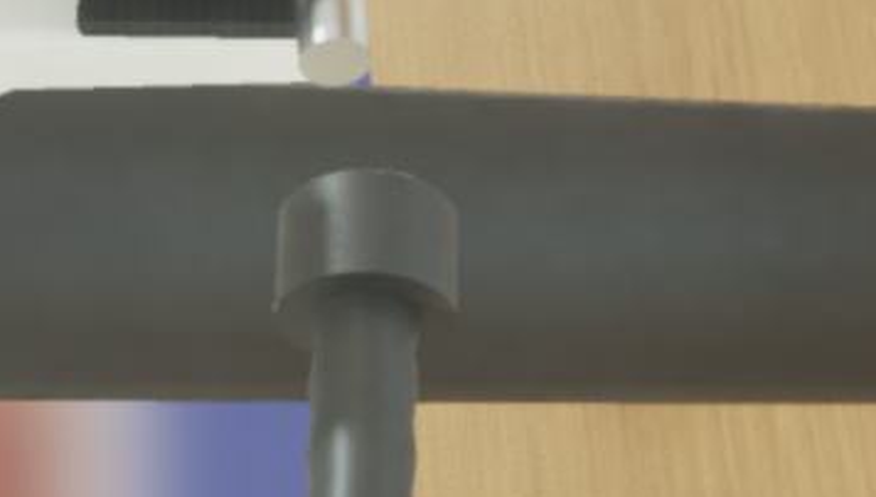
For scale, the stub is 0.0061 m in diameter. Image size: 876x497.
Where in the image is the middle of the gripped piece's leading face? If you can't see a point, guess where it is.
[368, 218]

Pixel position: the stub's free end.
[335, 62]

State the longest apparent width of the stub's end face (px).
74

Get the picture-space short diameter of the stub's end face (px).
47

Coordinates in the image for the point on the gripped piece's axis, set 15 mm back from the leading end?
[363, 384]

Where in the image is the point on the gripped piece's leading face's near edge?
[364, 166]

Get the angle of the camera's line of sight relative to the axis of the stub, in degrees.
52.0

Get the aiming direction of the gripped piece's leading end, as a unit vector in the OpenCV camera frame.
[0.04, -0.93, 0.37]

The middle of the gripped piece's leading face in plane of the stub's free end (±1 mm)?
No

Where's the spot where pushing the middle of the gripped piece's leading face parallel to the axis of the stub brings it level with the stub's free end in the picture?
[356, 74]

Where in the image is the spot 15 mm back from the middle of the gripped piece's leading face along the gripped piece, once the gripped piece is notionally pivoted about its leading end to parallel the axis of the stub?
[381, 383]

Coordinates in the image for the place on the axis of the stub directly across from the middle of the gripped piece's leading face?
[346, 207]

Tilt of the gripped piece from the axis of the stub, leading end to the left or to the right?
Right

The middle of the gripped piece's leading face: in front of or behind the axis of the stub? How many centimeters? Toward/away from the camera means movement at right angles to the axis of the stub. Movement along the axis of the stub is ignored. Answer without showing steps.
0.2 cm behind

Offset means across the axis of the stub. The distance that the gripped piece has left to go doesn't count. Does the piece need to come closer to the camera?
Yes.
